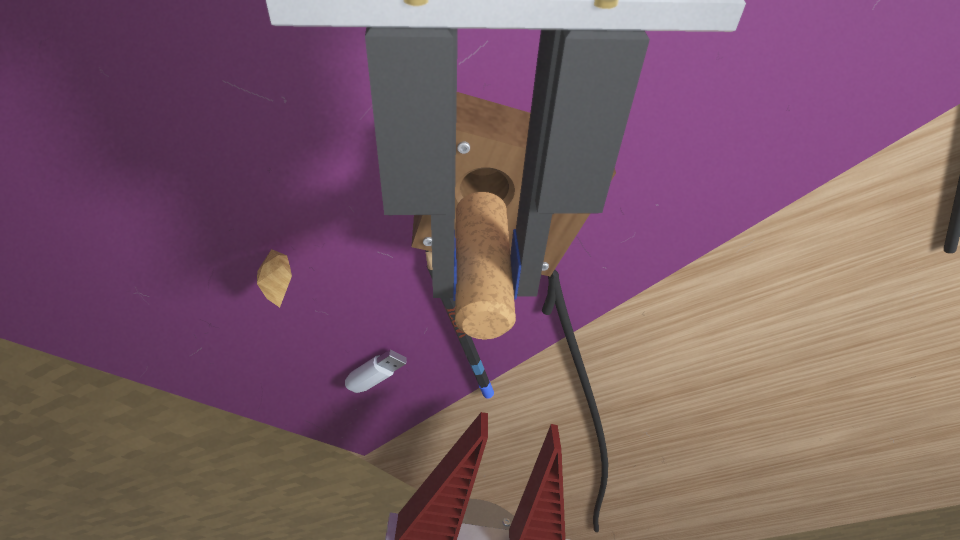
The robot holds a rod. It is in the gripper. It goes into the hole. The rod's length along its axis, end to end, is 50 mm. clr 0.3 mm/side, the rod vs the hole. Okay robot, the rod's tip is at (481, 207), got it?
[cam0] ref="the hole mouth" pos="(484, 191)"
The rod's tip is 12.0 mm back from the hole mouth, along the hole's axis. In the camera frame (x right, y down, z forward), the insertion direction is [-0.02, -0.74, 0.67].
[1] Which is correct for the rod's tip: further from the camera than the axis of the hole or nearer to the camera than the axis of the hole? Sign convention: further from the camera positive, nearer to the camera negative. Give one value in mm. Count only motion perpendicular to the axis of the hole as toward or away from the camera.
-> -3.0
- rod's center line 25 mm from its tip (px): (483, 260)
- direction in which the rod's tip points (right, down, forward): [-0.02, -0.74, 0.67]
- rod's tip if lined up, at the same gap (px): (485, 214)
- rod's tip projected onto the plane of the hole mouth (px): (480, 185)
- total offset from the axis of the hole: 3.4 mm
